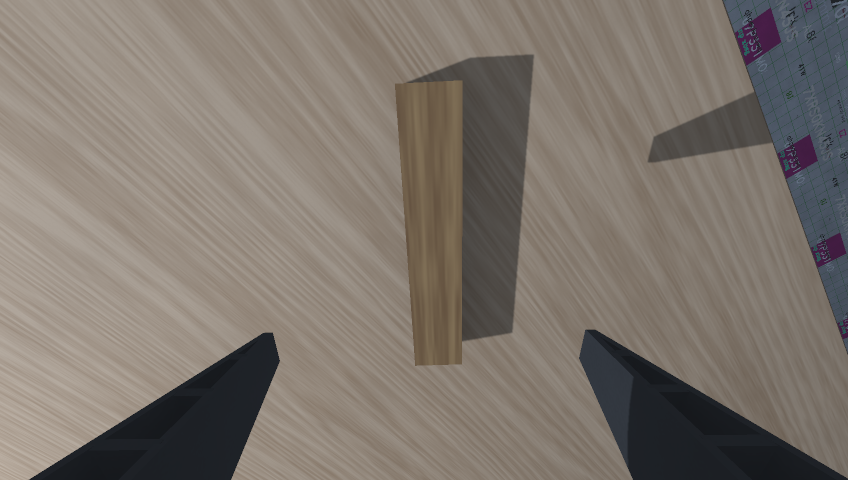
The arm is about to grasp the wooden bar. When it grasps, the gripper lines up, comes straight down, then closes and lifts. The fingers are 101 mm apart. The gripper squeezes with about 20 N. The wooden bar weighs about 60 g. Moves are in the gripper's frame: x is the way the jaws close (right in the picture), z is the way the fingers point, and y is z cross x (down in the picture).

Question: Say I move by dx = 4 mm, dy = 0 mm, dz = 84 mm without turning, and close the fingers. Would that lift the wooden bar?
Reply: Yes.
